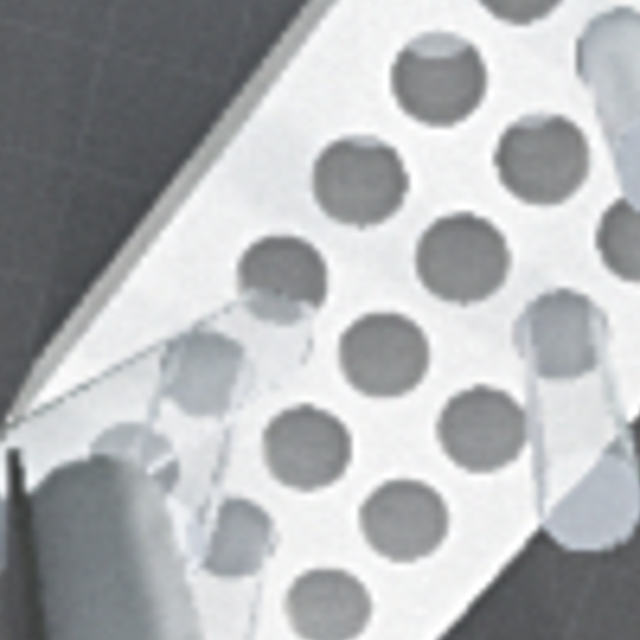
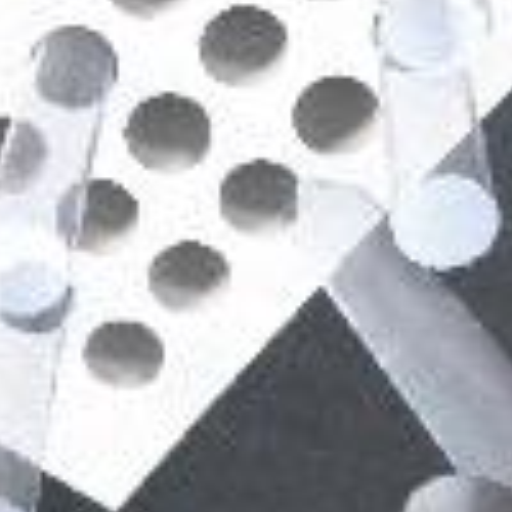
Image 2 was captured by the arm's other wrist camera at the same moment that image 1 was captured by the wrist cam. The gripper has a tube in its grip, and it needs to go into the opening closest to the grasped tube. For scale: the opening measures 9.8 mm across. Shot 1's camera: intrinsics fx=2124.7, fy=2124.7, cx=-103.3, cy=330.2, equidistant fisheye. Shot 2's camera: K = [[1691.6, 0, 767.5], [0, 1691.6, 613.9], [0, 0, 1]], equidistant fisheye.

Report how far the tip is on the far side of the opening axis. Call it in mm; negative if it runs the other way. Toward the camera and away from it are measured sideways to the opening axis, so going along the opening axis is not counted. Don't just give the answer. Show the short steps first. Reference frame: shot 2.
Shot 2: tip at [307, 187], opening at [336, 116]
Shot 1: tip at [304, 315], opening at [282, 279]
Let g be the gap along the axis, d the offset away from shot 2's camera, and s the offset to the right in shot 2
s ≈ -3.2 mm
In shot 2 it looks 7.0 mm out along the axis: 0.43 g + 0.9 d + 0.02 s = 7.0
In shot 1 it looks 2.7 mm out along the axis: 0.31 g - 0.91 d + 0.28 s = 2.7
Solving: g = 14.4 mm, d = 1.0 mm
Final answer: 1.0
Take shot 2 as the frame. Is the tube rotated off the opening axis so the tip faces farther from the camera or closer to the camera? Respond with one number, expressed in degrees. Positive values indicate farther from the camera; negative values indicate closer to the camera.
-4
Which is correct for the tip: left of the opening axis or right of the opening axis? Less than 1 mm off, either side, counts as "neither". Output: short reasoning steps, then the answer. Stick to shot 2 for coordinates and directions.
Tip at [307, 187], opening at [336, 116]
Gap along the axis ≈ 14.5 mm
Pushed straight in, it lands at [307, 124]
Its miss has a component of 29.6 px left
Scale that way ≈ 9.23 px/mm
Offset = 29.6 / 9.23 = 3.2 mm
Final answer: left
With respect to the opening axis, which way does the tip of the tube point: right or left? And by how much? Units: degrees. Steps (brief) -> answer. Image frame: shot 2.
Tip at [307, 187]
30 mm back along its center line: [432, 348]
If it were straight, that would be at [310, 349]
The difference has a component of 122.6 px right
At about 11.41 px/mm, that's 122.6 / 11.41 = 10.7 mm
Its tail end leans asin(10.7 / 30) = 21° that way, so its tip points left
Final answer: 21° left
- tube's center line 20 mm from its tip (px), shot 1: [207, 373]
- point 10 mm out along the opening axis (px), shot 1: [275, 310]
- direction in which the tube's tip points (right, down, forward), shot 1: [0.58, -0.26, 0.78]
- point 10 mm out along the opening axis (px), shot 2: [338, 157]
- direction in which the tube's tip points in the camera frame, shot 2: [-0.55, -0.65, 0.53]
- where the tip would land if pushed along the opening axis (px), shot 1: [312, 269]
